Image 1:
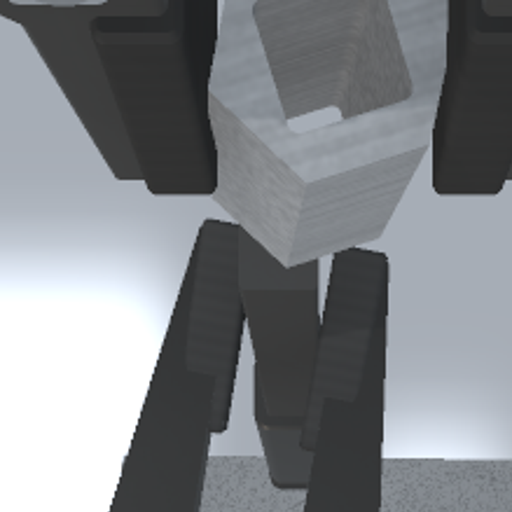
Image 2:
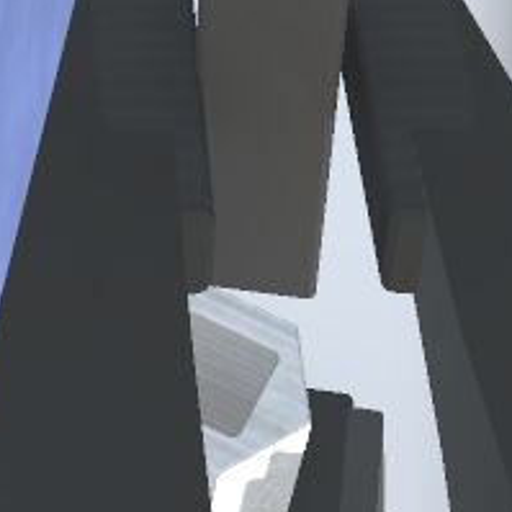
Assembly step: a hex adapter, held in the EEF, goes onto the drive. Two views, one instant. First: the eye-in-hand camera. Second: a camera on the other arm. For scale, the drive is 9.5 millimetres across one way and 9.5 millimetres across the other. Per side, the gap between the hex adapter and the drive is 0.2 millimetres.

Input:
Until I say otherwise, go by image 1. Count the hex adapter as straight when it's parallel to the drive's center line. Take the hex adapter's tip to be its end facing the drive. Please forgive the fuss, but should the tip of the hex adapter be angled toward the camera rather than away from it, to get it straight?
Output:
Yes
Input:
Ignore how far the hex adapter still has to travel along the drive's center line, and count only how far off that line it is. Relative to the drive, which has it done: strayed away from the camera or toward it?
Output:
toward
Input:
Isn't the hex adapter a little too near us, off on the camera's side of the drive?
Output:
Yes
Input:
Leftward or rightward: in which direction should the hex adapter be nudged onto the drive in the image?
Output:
Leftward
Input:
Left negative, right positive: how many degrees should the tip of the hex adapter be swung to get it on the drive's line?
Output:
4°
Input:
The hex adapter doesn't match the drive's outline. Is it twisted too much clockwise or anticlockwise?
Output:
anticlockwise
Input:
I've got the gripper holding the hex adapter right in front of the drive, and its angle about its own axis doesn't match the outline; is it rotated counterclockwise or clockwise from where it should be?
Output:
It's rotated 18° counterclockwise from where it should be.
